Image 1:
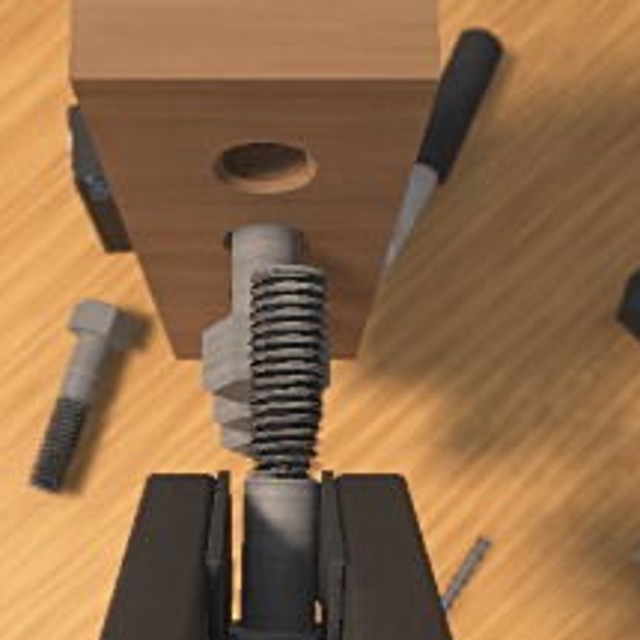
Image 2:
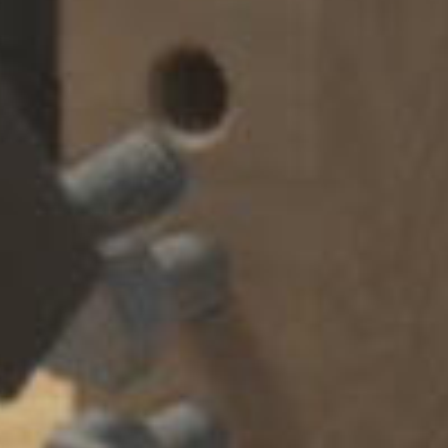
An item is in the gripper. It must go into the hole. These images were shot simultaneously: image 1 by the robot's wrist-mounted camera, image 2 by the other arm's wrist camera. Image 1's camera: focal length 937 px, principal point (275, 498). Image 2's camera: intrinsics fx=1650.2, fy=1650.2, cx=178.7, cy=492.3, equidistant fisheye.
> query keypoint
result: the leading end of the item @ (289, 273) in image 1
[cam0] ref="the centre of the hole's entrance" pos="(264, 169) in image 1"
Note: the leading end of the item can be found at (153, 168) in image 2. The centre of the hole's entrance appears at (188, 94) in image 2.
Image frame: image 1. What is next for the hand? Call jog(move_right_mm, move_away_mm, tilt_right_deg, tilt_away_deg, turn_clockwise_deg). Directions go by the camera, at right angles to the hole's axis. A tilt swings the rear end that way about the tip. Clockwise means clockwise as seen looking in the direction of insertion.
jog(-3.7, -7.6, 2, -8, 0)
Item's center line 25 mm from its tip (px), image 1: (283, 440)
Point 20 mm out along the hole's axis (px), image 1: (264, 303)
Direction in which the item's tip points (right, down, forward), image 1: [0.03, -1.00, 0.00]
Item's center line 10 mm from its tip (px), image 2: (104, 193)
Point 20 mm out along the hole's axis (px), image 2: (95, 119)
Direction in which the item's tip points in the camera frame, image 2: [0.62, -0.45, 0.64]
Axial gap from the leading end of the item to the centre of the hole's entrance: 12.7 mm
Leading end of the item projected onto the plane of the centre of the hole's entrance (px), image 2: (210, 151)
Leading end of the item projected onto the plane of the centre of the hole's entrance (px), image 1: (289, 193)
